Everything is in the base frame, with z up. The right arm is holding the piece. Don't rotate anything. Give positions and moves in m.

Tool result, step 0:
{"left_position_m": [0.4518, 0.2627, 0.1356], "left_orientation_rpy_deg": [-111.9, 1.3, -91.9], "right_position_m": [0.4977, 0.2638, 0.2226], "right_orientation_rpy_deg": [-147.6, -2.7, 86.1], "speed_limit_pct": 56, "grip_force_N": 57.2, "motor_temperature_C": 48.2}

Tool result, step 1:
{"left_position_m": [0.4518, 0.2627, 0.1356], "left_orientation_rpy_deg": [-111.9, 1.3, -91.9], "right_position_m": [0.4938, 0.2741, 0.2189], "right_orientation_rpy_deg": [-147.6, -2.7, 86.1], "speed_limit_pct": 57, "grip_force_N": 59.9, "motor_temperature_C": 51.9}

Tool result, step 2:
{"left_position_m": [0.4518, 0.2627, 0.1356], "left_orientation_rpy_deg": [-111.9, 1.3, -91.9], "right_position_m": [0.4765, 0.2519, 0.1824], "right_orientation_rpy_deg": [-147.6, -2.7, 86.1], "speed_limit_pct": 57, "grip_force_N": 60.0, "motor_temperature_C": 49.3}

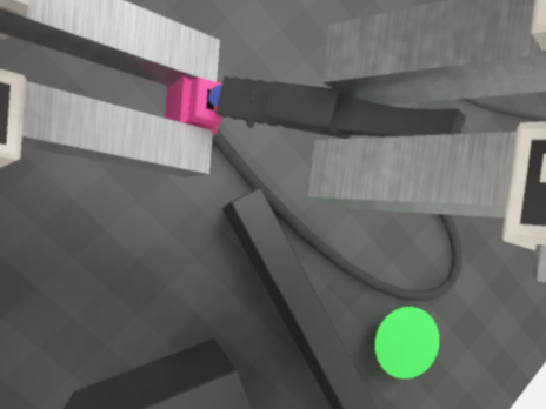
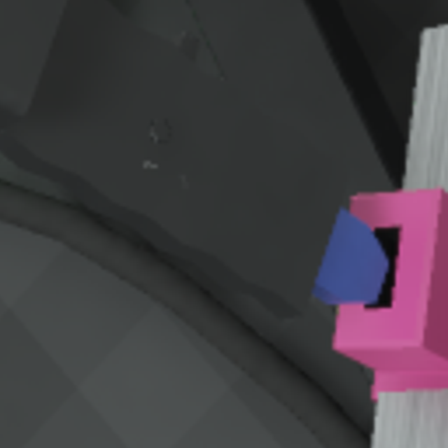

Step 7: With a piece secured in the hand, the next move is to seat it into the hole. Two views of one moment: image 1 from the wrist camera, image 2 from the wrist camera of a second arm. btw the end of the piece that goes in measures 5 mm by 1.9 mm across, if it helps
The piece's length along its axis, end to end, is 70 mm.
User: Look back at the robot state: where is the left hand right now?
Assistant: [0.4518, 0.2627, 0.1356]
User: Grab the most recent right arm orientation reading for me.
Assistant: [-147.6, -2.7, 86.1]
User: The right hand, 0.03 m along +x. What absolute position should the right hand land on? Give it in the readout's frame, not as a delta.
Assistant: [0.5065, 0.2519, 0.1824]
